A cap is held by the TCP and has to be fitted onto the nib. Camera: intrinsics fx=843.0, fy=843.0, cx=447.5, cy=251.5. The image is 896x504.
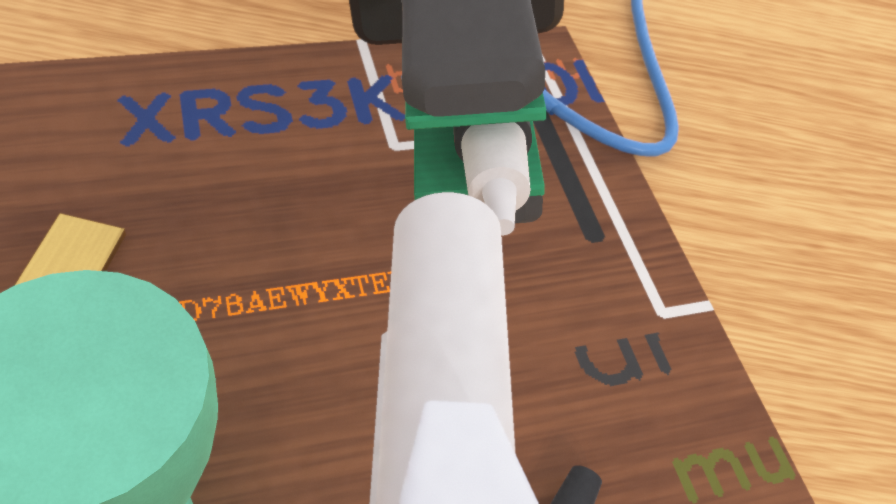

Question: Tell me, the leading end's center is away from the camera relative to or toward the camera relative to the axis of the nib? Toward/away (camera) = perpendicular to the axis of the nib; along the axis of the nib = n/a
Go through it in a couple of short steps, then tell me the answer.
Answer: Leading end at x=447, y=230, nib at x=503, y=227
Gap along the axis ≈ 3.0 mm
Pushed straight on, it lands at x=446, y=212
Its miss has a component of 19.2 px toward the camera
Scale that way ≈ 6.55 px/mm
Offset = 19.2 / 6.55 = 2.9 mm
=> toward
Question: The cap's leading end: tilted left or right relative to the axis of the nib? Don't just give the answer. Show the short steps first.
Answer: Leading end at x=447, y=230
20 mm back along its center line: x=447, y=378
If it were straight, that would be at x=454, y=375
The difference has a component of 7.3 px left
At about 10.69 px/mm, that's 7.3 / 10.69 = 0.7 mm
Its tail end leans asin(0.7 / 20) = 2° that way, so its leading end points right
=> right
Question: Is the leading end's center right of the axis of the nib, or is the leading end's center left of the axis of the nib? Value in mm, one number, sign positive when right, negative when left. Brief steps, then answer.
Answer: Leading end at x=447, y=230, nib at x=503, y=227
Gap along the axis ≈ 3.0 mm
Pushed straight on, it lands at x=446, y=212
Its miss has a component of 55.5 px left
Scale that way ≈ 8.77 px/mm
Offset = 55.5 / 8.77 = 6.3 mm
=> -6.3
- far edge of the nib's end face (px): x=503, y=235
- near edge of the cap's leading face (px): x=442, y=190
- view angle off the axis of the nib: 42°
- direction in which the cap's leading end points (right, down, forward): [0.00, -0.71, 0.71]
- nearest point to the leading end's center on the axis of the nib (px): x=505, y=245
